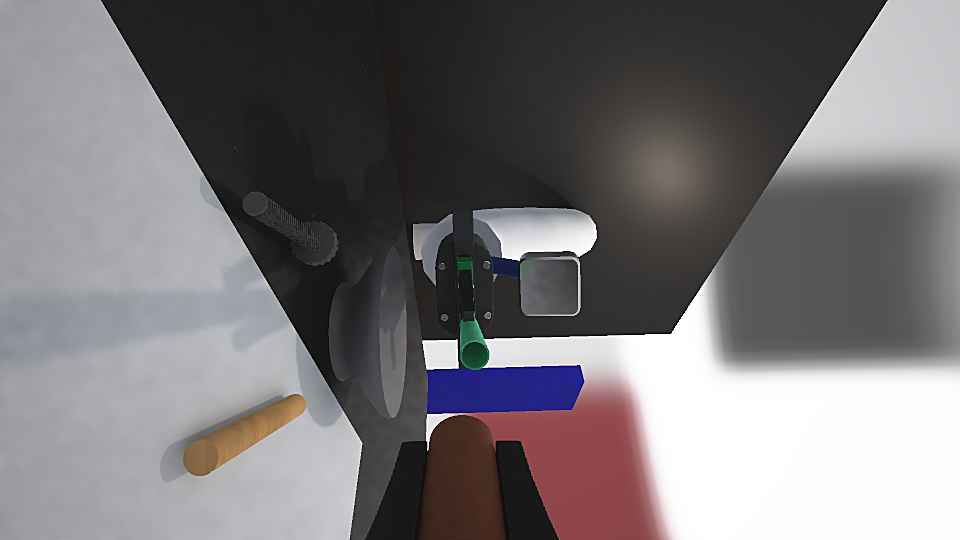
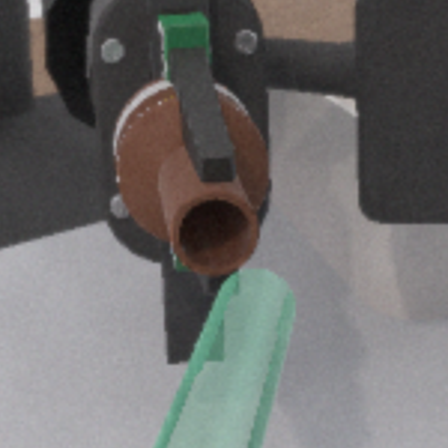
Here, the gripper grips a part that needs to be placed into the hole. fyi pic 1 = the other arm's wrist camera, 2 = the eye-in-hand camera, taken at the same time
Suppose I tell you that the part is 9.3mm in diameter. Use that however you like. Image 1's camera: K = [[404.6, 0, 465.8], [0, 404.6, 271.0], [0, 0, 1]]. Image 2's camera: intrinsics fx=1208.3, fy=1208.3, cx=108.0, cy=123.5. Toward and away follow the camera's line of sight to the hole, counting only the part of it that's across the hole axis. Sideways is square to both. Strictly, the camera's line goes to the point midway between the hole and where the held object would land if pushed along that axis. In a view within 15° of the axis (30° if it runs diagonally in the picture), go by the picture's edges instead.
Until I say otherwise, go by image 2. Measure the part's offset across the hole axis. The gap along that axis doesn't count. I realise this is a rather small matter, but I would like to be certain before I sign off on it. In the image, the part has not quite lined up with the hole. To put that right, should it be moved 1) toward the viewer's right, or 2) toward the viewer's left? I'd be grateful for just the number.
2

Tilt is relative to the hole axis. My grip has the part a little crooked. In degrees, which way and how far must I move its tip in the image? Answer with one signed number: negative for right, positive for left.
14.3°

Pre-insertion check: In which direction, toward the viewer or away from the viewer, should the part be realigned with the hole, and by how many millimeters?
Away from the viewer, 3.8 mm

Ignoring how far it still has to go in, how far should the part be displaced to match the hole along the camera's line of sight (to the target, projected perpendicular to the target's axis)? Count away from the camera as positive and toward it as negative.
+3.8 mm

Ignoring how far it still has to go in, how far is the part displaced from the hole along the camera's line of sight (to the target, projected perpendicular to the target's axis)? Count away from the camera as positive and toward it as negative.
-3.8 mm
